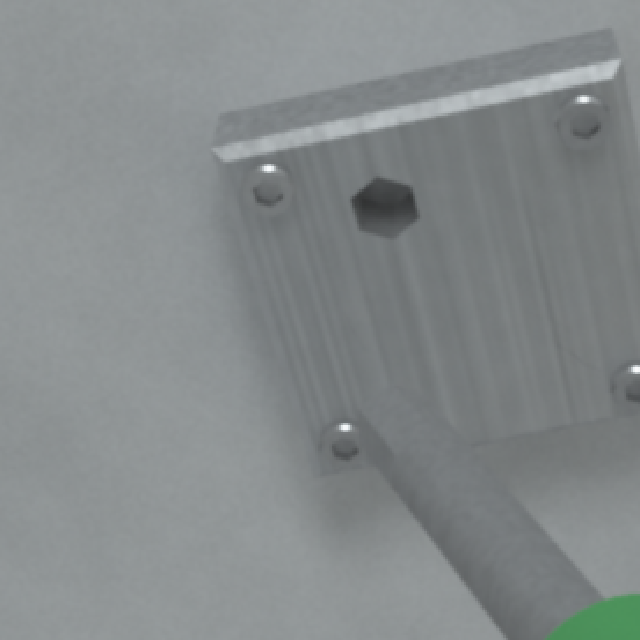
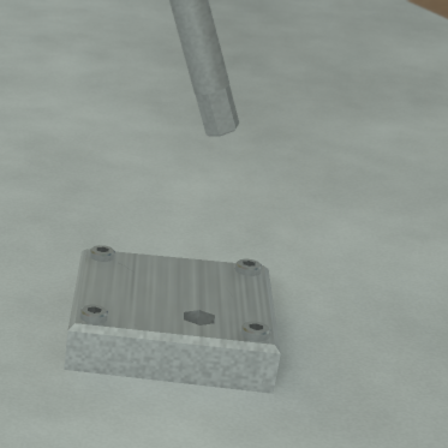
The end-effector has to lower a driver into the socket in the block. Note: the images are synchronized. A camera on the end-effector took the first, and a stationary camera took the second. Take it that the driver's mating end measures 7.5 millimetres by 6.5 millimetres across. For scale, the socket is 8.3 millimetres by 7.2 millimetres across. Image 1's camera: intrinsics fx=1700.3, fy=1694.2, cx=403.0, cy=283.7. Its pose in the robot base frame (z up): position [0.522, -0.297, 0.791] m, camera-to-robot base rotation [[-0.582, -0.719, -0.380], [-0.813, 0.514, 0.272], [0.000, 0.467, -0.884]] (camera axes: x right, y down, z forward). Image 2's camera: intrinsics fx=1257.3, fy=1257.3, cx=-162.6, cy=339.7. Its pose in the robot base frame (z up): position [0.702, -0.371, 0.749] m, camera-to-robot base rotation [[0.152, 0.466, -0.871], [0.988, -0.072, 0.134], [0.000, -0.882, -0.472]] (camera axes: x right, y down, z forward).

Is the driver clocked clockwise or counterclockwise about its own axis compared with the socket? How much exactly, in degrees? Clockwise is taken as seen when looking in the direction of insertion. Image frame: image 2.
13° clockwise

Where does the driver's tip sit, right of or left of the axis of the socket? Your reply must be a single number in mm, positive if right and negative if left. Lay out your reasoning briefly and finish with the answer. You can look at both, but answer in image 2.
Leading end at (223, 130), socket at (199, 317)
Gap along the axis ≈ 45.8 mm
Pushed straight in, it lands at (195, 317)
Its miss has a component of 4.5 px left
Scale that way ≈ 4.41 px/mm
Offset = 4.5 / 4.41 = 1.0 mm
So: -1.0
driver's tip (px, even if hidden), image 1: (391, 418)
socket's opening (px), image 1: (385, 208)
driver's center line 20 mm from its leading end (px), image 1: (477, 523)
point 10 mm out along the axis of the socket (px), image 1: (384, 247)
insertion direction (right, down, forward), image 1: [0.00, -0.47, 0.88]
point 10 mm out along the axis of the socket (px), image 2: (205, 279)
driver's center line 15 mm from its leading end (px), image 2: (206, 66)
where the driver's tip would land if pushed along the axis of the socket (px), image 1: (393, 205)

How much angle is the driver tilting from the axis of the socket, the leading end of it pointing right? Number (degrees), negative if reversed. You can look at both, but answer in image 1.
-21

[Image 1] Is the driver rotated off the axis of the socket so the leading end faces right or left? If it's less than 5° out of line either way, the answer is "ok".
left
